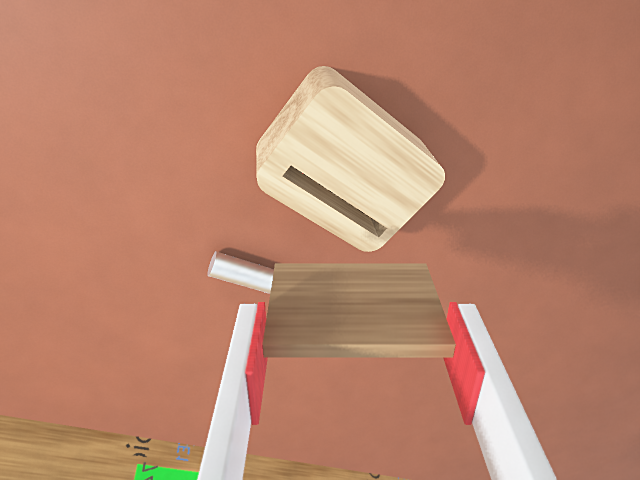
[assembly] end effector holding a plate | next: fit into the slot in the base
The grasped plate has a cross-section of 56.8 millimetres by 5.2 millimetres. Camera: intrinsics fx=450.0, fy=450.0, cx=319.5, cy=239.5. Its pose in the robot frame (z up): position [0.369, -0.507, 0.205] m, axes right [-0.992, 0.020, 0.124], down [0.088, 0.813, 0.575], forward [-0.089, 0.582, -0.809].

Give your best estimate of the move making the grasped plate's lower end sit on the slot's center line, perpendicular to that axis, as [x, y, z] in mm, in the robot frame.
[-2.2, -2.0, 0.0]

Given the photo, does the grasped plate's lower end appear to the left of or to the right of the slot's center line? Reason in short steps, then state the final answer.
Leading end at [350, 268], slot at [337, 203]
Gap along the axis ≈ 44.4 mm
Pushed straight in, it lands at [333, 207]
Its miss has a component of 5.7 px left
Scale that way ≈ 2.19 px/mm
Offset = 5.7 / 2.19 = 2.6 mm
Answer: Left

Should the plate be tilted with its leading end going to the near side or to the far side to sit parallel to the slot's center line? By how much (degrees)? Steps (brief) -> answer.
Leading end at [350, 268]
30 mm back along its center line: [355, 321]
If it were straight, that would be at [366, 326]
The difference has a component of 7.2 px to the near side
At about 2.13 px/mm, that's 7.2 / 2.13 = 3.4 mm
Its tail end leans asin(3.4 / 30) = 7° that way, so its leading end points to the far side
Answer: Near side, 7°

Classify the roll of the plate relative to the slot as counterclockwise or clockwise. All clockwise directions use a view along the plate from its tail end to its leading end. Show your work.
Across its leading end, its midline runs from [275, 268] to [425, 268]
Matched to the slot, that would run from [289, 228] to [404, 305]
So it's rolled about 38° counterclockwise
Answer: Counterclockwise

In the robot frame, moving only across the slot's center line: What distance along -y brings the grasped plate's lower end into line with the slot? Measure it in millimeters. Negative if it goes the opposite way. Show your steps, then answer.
Move right ≈ 2.6 mm, along [-0.97, -0.24, 0.00]
Move to the far side ≈ -1.5 mm, along [-0.24, 0.97, 0.00]
y: 2.6 × -0.24 + -1.5 × 0.97 = -2.1 mm
Answer: 2.1

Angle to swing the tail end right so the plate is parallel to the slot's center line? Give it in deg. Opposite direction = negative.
6

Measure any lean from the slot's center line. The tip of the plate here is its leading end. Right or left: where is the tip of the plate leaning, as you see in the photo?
right

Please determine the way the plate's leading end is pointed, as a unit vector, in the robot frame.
[-0.12, 0.09, -0.99]

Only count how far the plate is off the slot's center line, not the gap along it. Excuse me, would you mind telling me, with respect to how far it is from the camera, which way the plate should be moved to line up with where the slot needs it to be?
Nearer the camera

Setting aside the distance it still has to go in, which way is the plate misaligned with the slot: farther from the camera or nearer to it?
Farther

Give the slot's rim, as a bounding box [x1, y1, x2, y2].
[282, 165, 387, 237]

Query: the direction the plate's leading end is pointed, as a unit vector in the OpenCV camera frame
[0.00, -0.51, 0.86]
